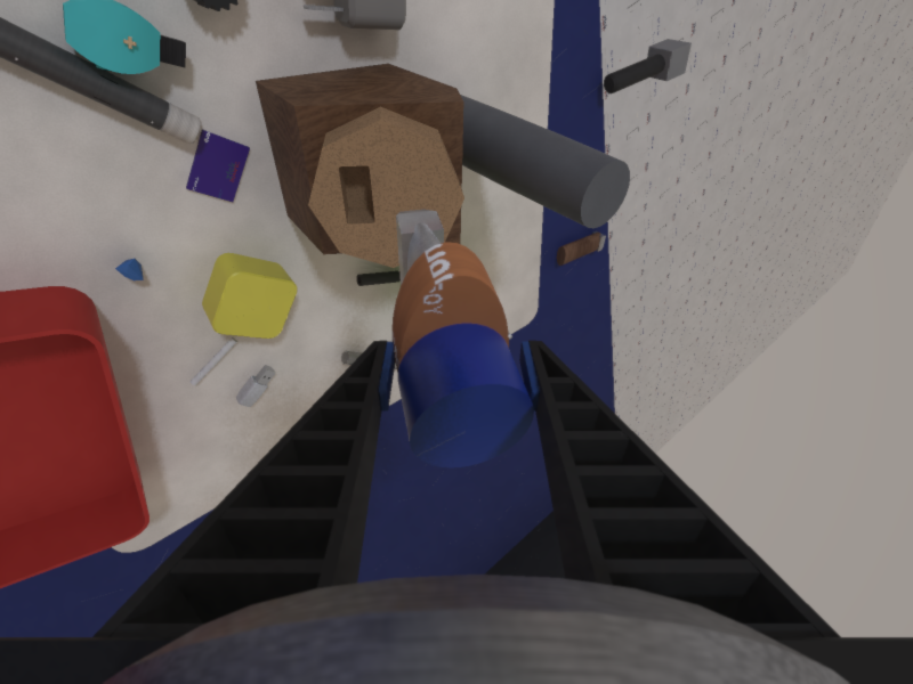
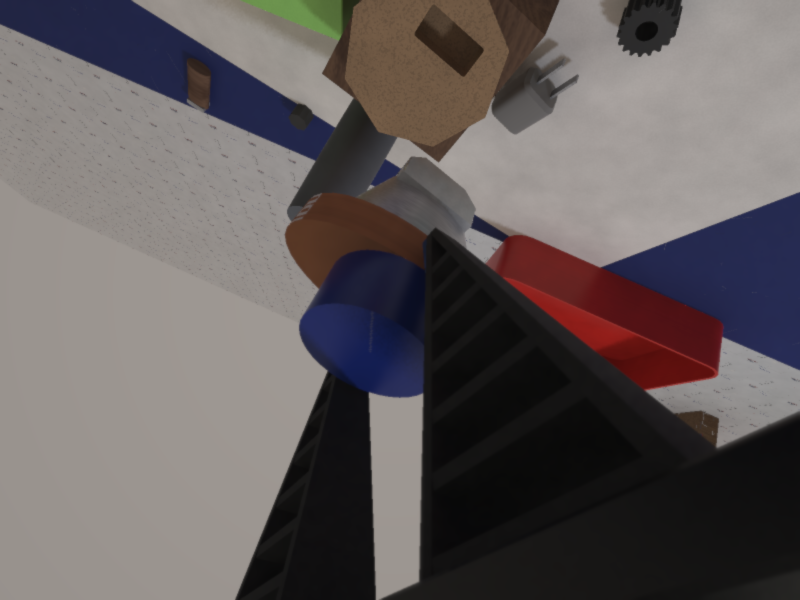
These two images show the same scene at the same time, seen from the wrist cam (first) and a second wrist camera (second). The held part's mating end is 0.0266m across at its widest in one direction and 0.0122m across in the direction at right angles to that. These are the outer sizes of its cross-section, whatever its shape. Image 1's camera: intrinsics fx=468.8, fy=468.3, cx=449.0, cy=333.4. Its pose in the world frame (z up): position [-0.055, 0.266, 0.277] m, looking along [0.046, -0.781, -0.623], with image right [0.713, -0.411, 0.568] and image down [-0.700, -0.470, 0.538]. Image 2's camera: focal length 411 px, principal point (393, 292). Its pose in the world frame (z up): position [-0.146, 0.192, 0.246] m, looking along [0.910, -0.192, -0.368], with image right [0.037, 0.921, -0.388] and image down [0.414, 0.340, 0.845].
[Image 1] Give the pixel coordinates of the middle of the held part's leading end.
(412, 234)
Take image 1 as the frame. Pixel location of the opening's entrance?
(357, 196)
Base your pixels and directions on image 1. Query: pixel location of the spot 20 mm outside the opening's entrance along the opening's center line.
(355, 215)
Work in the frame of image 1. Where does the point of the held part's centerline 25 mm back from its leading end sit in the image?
(427, 282)
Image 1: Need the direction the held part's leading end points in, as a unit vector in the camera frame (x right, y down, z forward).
[-0.22, -0.70, 0.68]
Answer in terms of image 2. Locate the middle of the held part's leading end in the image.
(438, 182)
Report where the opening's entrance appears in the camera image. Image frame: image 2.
(449, 42)
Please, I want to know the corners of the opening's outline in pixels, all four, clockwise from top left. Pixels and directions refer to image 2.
(433, 3), (484, 49), (463, 77), (413, 34)
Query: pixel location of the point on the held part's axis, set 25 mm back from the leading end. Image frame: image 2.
(421, 222)
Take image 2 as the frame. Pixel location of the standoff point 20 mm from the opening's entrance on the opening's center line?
(447, 52)
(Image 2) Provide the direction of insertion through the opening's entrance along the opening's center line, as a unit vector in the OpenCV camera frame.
[0.14, -0.66, 0.74]
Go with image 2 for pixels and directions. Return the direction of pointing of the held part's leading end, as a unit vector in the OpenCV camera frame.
[0.28, -0.67, 0.69]
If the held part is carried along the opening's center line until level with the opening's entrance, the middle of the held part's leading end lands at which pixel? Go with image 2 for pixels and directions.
(447, 112)
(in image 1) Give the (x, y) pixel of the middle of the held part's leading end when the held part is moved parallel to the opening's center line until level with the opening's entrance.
(404, 155)
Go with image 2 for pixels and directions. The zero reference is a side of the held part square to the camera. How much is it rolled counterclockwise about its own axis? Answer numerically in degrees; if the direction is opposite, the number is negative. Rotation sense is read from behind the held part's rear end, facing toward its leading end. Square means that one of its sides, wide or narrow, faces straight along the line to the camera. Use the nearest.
-18
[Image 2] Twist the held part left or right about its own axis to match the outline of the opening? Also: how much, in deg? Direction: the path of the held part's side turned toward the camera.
0°
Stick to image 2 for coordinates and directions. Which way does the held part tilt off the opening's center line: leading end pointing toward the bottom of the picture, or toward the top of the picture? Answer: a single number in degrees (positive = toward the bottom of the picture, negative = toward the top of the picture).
-2
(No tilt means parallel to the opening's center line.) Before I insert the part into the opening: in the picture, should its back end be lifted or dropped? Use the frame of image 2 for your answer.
Lifted
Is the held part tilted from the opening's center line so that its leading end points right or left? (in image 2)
right
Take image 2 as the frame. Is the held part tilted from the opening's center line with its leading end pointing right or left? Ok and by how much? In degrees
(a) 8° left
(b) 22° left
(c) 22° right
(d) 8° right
d
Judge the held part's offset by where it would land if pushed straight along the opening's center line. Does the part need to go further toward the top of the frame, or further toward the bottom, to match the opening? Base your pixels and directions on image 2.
Further toward the top
